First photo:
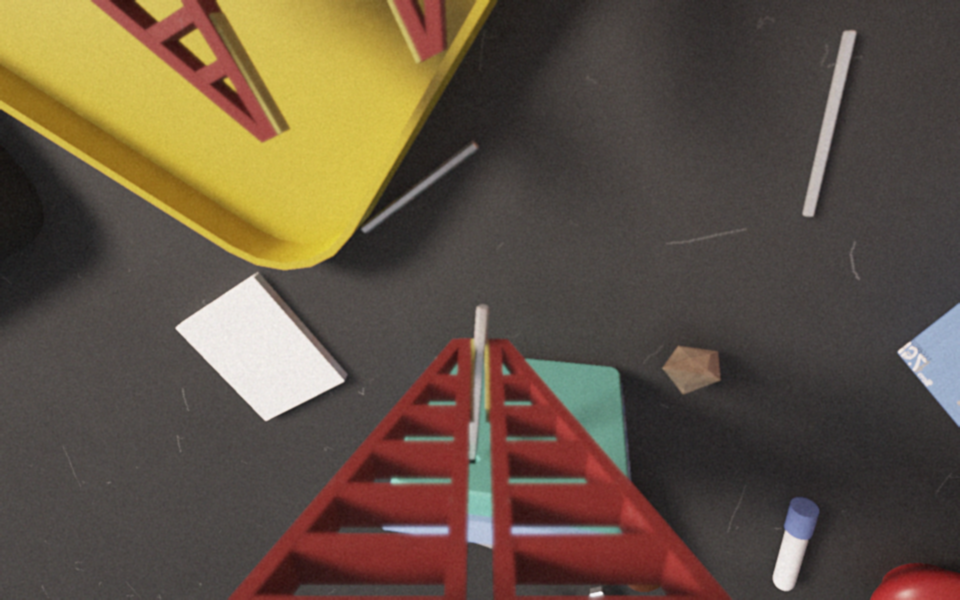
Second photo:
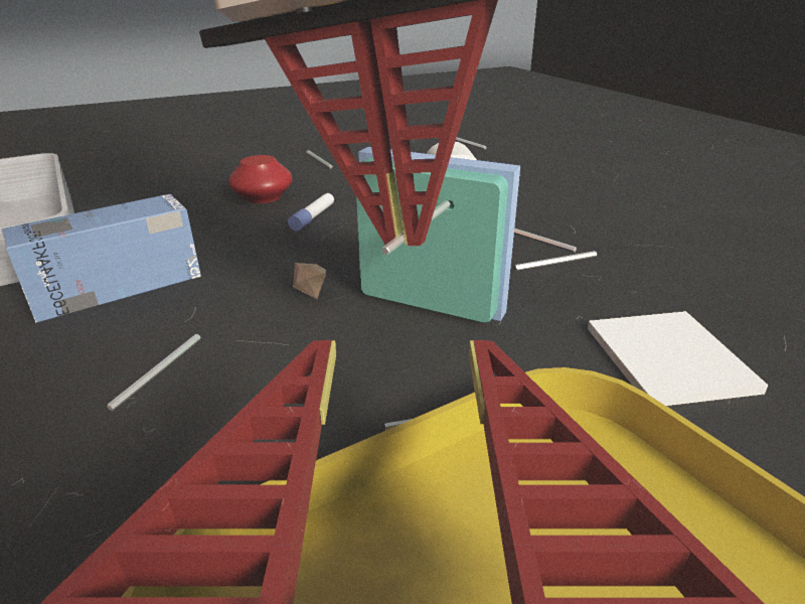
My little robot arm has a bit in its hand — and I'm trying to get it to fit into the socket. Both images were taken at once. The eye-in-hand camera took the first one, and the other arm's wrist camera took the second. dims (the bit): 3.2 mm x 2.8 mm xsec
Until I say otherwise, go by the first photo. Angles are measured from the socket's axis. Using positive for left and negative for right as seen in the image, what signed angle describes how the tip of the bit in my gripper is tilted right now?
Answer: 3°

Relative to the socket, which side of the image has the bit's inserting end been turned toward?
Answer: Left

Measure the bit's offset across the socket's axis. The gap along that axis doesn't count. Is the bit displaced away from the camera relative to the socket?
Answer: No
